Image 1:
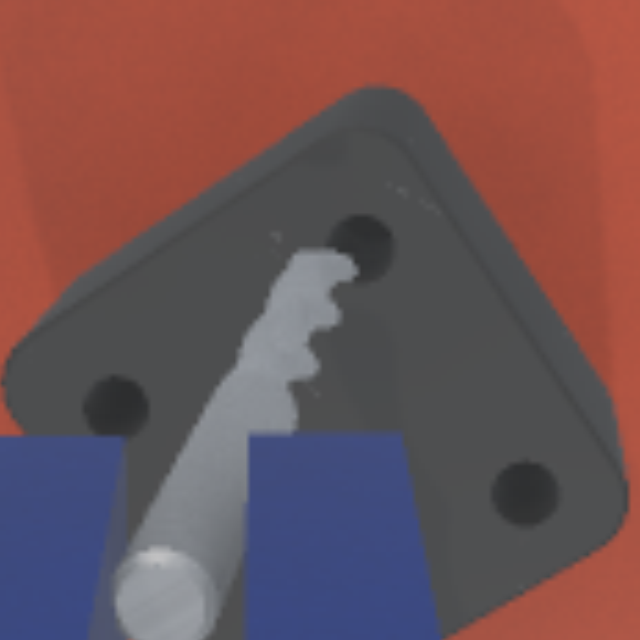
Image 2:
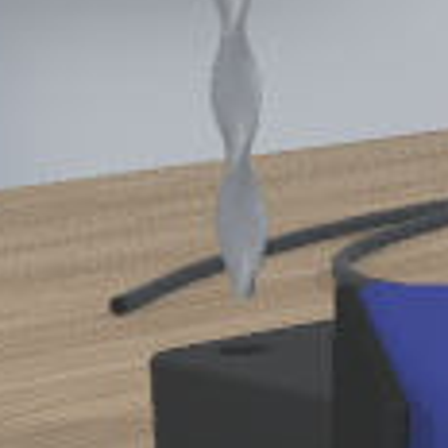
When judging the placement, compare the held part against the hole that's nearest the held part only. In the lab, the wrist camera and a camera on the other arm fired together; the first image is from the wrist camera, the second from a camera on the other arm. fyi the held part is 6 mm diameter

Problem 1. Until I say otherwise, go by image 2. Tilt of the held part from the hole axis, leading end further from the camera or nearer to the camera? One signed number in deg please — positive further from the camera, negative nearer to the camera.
2
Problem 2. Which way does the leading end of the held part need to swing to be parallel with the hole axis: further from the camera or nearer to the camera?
Nearer
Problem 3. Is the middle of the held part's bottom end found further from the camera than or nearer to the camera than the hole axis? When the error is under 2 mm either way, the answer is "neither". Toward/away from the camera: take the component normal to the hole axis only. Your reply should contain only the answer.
Nearer
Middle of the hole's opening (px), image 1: [360, 249]
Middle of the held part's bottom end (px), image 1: [323, 266]
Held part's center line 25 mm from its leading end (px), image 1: [287, 341]
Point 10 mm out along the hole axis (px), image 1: [353, 273]
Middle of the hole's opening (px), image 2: [244, 349]
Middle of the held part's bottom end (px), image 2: [243, 295]
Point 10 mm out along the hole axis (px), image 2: [239, 262]
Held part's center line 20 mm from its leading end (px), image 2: [236, 120]
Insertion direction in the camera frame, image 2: [0.06, 1.00, -0.05]
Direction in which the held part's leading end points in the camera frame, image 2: [0.04, 1.00, -0.02]
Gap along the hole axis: 6.7 mm
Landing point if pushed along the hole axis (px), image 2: [246, 354]
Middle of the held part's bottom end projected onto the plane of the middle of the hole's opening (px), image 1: [329, 250]
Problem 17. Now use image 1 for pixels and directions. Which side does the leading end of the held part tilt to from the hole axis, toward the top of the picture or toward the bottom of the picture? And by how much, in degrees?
1° up
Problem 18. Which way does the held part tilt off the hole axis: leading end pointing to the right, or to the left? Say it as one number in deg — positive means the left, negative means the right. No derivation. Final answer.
-2
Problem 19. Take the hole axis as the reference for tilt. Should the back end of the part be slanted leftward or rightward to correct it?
It should be slanted rightward.
